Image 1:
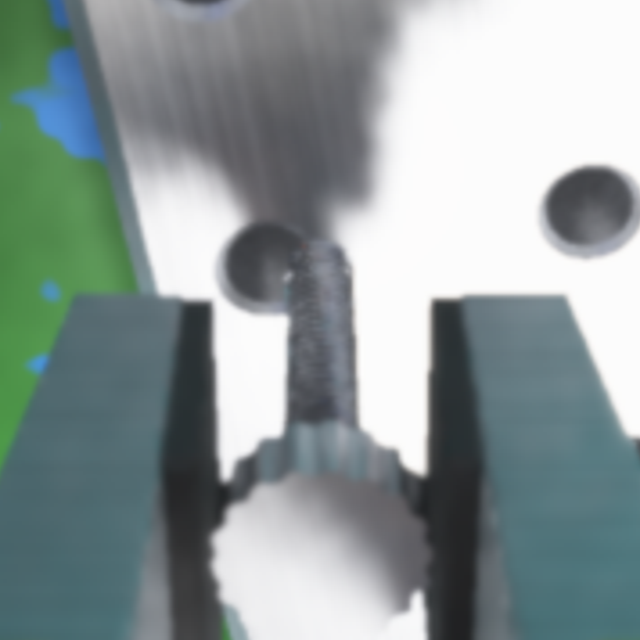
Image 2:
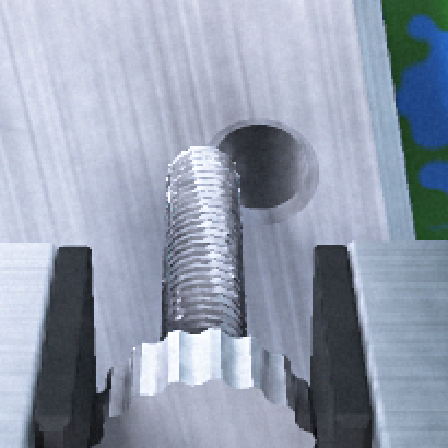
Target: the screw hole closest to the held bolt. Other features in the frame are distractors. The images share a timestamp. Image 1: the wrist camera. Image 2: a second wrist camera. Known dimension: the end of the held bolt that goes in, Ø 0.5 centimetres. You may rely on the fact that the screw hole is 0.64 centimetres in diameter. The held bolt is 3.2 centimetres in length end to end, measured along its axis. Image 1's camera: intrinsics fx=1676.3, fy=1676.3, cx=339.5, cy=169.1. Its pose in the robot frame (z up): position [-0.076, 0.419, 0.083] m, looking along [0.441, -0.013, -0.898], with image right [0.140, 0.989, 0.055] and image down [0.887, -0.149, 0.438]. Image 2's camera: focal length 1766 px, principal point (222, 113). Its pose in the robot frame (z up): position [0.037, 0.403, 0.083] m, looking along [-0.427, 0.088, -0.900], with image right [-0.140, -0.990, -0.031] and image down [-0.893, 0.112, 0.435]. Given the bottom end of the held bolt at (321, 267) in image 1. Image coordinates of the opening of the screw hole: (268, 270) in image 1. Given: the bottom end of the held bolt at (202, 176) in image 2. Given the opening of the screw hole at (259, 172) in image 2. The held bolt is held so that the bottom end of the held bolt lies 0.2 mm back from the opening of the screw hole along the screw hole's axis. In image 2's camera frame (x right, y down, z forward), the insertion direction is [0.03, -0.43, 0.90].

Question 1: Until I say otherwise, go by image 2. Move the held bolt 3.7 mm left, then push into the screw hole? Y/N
No. That move goes the wrong way. Tilt the held bolt's back end 2 degrees left, pivoting on its tip. Move the held bolt 3.7 mm right. Then slide it straight in.
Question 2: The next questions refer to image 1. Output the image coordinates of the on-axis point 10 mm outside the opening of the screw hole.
(271, 344)
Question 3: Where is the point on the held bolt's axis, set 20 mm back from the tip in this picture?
(321, 429)
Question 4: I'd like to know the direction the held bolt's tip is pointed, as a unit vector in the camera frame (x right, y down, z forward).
[-0.01, -0.44, 0.90]
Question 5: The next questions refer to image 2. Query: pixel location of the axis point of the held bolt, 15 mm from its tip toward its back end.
(203, 295)
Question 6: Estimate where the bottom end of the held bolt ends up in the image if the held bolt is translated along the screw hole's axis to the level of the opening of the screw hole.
(203, 175)
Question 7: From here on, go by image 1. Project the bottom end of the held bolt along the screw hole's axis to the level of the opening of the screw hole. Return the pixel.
(321, 265)
